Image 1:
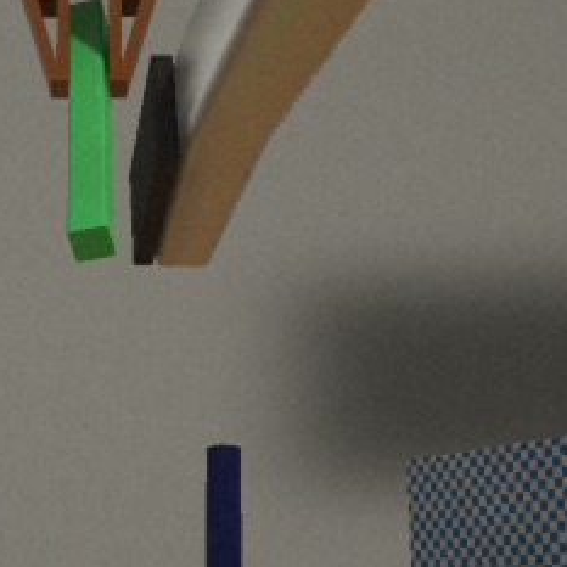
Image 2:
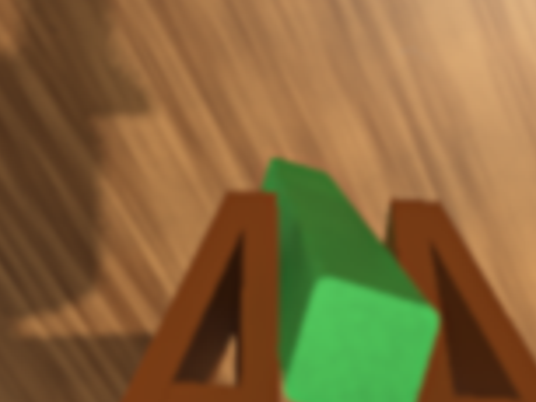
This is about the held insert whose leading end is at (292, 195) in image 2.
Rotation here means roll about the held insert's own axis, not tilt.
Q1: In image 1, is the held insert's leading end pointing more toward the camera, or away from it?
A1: toward
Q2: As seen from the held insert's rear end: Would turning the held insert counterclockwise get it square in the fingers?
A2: yes
